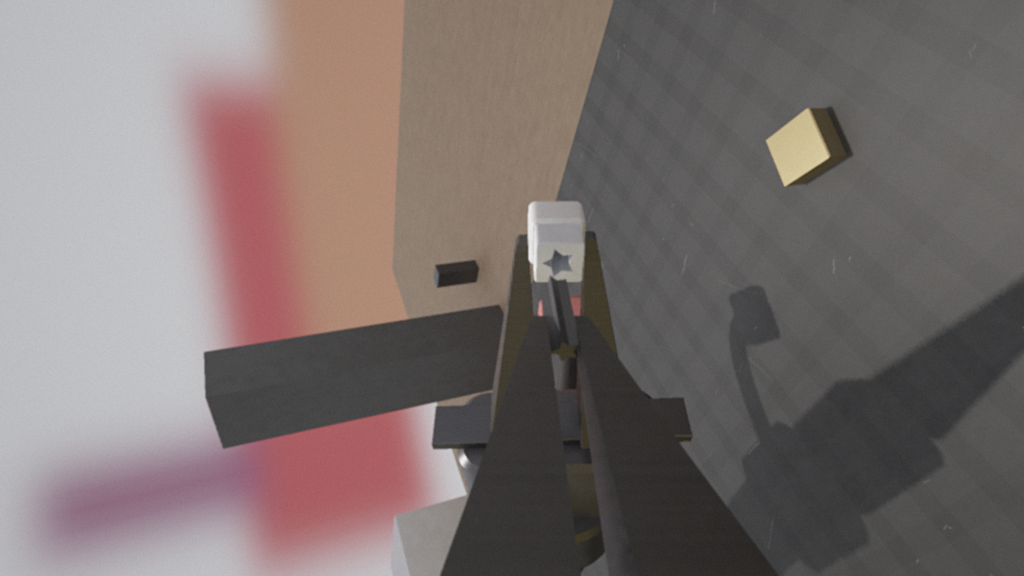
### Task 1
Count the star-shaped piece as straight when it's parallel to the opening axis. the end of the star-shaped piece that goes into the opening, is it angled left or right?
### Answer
left
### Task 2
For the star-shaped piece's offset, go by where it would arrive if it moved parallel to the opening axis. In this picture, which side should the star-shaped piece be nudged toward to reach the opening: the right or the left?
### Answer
It should be nudged toward the right.
